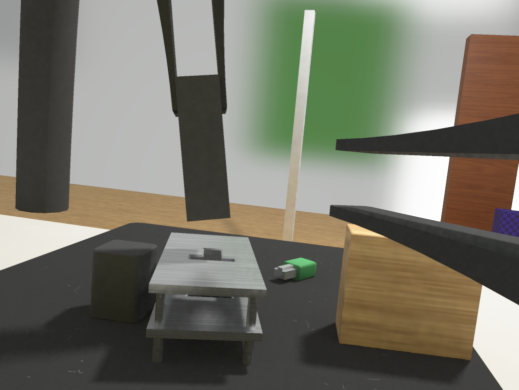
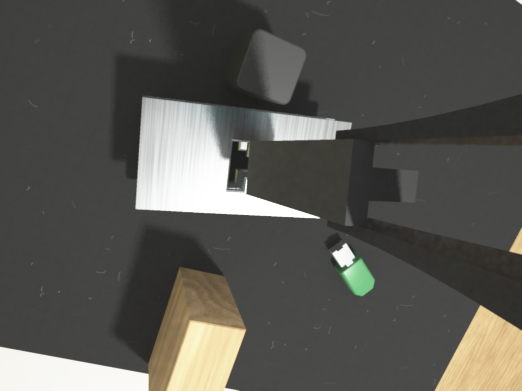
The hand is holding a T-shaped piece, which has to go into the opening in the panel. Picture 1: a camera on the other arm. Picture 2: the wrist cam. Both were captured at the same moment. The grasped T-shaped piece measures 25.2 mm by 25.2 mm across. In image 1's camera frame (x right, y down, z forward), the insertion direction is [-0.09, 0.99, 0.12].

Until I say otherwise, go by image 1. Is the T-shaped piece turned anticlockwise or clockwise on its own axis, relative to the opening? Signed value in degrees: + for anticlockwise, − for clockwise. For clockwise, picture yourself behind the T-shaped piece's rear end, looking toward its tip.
0
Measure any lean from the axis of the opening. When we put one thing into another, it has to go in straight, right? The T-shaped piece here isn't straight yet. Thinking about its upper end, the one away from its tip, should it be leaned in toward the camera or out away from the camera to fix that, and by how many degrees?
In toward the camera, 6 degrees.
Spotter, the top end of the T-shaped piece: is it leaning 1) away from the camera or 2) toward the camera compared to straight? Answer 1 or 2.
1
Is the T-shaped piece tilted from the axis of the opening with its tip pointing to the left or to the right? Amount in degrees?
9° right
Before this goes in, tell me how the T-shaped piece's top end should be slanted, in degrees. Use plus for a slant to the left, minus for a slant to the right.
-9°
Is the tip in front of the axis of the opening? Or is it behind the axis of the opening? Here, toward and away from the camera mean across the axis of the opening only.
Behind
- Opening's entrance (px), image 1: [212, 254]
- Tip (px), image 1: [209, 218]
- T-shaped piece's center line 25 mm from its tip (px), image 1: [205, 177]
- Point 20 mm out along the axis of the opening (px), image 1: [215, 221]
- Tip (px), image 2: [272, 169]
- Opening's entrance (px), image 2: [254, 168]
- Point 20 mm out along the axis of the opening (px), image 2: [264, 176]
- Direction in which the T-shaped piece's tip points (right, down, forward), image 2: [-0.38, -0.11, 0.92]
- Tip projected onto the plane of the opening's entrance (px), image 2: [260, 161]
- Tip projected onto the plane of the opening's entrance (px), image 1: [206, 252]
